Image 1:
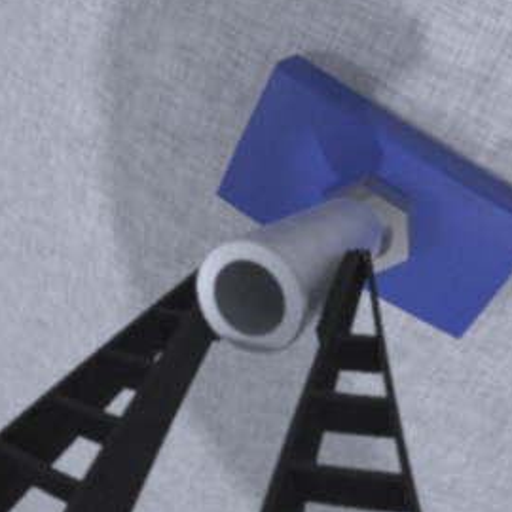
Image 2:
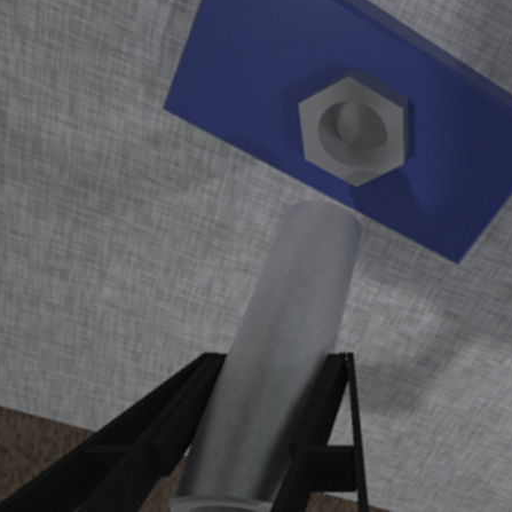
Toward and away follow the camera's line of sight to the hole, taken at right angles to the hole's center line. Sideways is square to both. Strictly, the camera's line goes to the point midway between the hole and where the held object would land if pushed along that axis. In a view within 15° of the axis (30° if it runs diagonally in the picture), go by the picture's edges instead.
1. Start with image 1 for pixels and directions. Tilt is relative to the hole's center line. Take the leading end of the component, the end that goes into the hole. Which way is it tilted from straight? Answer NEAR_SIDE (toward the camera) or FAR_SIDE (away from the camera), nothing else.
FAR_SIDE
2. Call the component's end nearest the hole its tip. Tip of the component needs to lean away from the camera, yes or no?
No
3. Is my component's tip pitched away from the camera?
Yes.
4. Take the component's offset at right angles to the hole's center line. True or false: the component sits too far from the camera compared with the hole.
False
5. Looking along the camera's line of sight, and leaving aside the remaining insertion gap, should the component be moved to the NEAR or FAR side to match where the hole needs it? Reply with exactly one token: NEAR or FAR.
FAR
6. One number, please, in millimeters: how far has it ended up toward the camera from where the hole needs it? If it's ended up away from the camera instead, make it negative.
+15.0 mm
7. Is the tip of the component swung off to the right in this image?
Yes.
